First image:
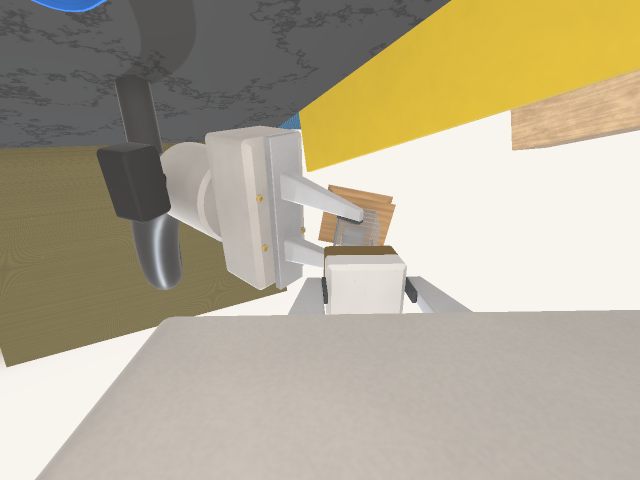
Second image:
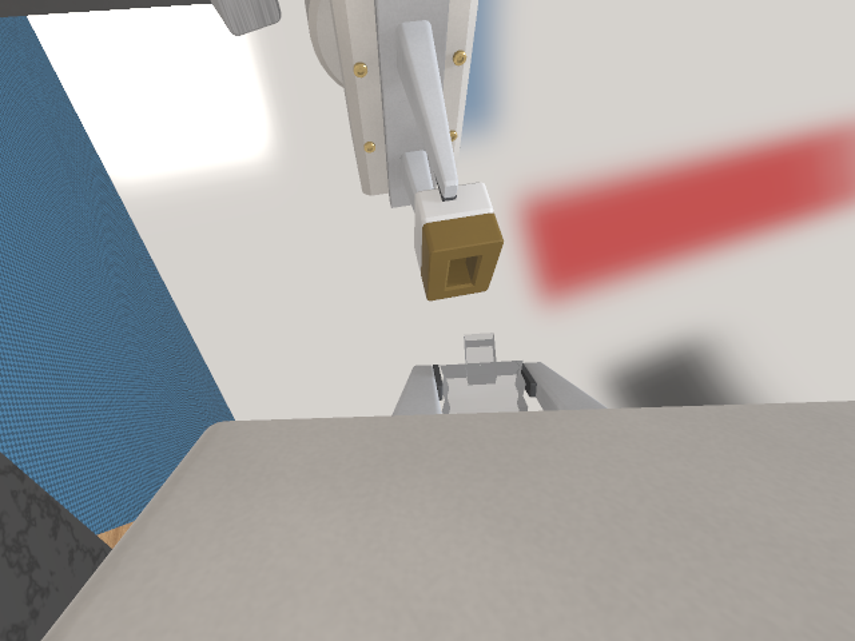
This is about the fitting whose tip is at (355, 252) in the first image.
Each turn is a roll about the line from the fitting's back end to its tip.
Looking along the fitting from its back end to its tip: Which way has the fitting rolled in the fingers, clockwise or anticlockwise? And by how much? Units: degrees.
10° anticlockwise

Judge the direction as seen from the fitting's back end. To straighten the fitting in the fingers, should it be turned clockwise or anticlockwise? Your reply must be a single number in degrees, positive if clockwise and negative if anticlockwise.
+10

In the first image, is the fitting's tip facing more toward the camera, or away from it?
toward
